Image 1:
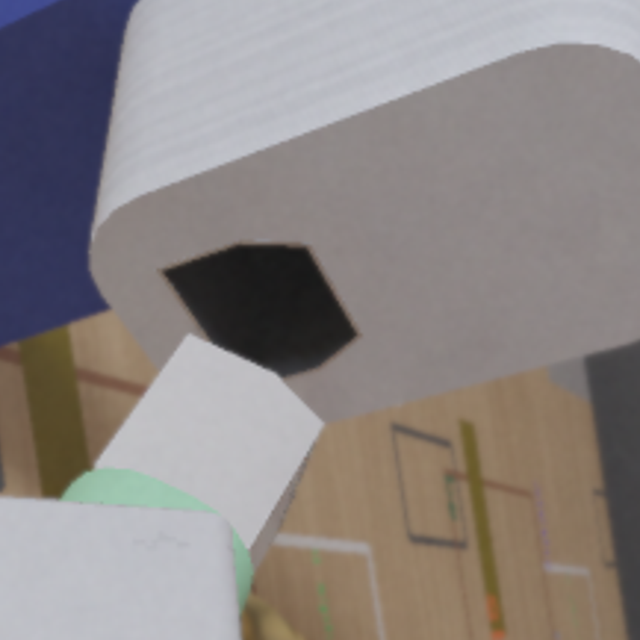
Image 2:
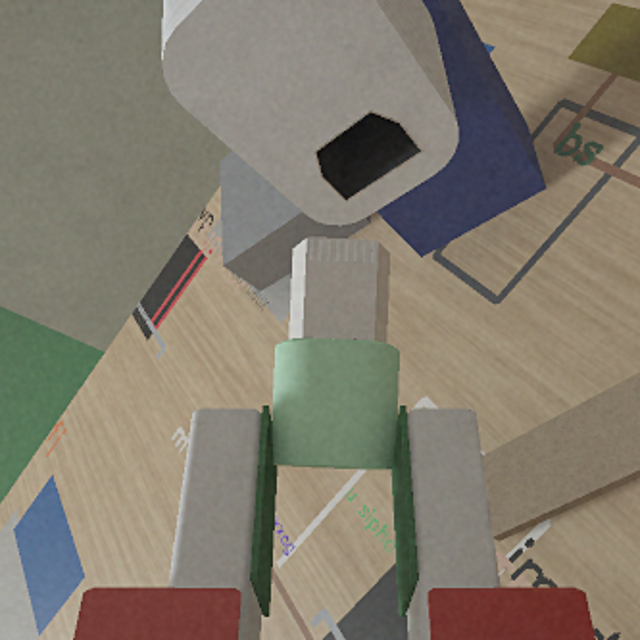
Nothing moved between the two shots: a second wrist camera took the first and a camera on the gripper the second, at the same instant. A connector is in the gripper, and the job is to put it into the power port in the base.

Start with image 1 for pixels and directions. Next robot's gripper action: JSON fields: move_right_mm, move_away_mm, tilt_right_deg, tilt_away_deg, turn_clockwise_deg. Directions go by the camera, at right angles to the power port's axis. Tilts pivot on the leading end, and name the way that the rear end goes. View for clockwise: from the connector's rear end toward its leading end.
{"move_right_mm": 1.7, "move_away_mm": 6.3, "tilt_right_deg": 19, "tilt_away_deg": 11, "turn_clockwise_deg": -38}
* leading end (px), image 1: [235, 441]
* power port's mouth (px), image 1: [267, 312]
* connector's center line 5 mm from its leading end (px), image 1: [211, 478]
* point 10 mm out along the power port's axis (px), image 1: [259, 396]
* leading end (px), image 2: [341, 252]
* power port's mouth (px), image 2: [363, 155]
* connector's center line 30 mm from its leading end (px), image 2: [334, 418]
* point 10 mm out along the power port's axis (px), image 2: [369, 195]
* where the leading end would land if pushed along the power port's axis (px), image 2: [331, 169]
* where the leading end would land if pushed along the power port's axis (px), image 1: [253, 261]
